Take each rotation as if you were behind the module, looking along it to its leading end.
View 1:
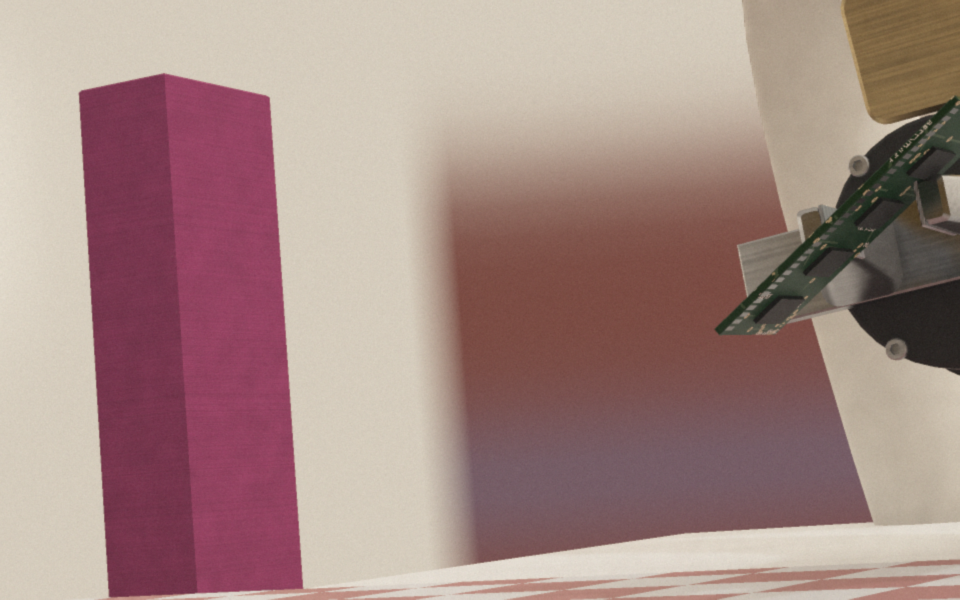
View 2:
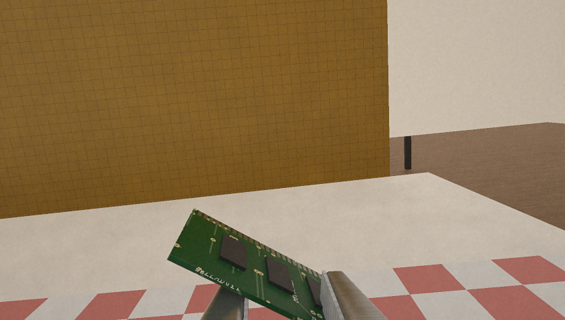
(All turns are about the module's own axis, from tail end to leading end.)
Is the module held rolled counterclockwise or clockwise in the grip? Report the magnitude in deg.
29 degrees clockwise
